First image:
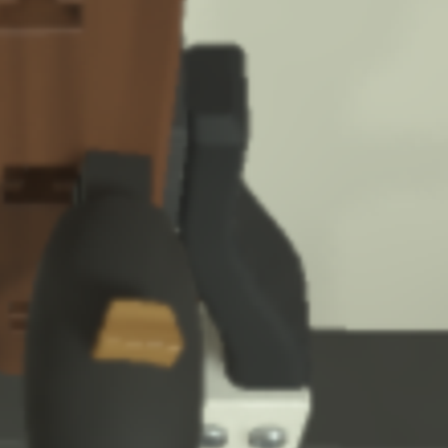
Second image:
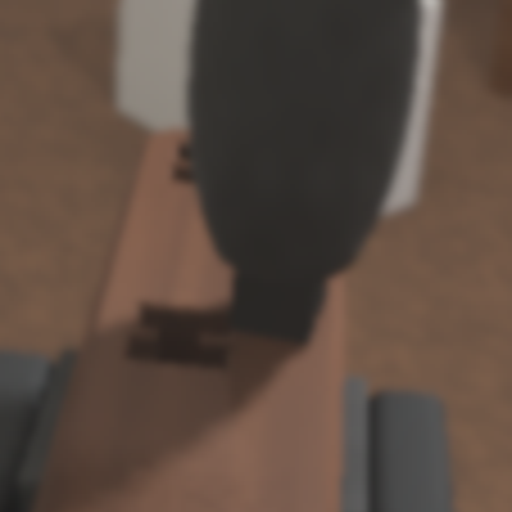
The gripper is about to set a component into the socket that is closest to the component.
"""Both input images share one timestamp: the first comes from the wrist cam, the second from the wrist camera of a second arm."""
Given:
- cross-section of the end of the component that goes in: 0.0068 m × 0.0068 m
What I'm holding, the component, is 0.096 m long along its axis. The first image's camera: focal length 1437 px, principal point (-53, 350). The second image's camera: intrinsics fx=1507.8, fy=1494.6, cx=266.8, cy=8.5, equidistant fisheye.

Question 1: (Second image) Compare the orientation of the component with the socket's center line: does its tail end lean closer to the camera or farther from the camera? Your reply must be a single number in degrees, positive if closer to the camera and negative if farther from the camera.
0
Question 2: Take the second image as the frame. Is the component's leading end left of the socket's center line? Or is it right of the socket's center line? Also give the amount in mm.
right, 8 mm
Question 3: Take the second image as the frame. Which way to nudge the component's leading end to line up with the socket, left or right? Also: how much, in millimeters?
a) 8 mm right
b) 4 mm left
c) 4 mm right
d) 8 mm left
d
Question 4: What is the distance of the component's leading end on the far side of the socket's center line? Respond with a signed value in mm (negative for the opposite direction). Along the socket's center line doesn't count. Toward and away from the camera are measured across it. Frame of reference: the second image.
3
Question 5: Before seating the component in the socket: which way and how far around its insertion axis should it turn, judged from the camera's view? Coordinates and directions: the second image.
counterclockwise 10°
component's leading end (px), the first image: (112, 169)
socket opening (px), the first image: (39, 187)
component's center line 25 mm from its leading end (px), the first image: (113, 388)
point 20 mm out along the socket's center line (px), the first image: (35, 356)
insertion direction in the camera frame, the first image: [0.05, -0.89, 0.45]
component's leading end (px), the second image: (278, 317)
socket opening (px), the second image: (181, 334)
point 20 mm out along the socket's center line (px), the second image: (195, 114)
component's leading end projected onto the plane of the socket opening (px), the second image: (277, 318)
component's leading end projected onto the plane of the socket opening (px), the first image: (112, 168)
